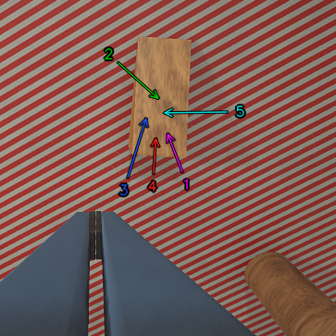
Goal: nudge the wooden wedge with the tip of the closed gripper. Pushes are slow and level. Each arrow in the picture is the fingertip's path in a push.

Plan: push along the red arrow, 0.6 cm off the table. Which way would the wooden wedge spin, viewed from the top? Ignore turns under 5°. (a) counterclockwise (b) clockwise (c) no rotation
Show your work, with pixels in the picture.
The push goes from [153, 173] to [155, 138].
In the picture, it goes mostly up.
The center of mass is at [158, 111].
The push's line passes through the center of mass.
Pushing up, through the center of mass, slides it with almost no turn.
Answer: c
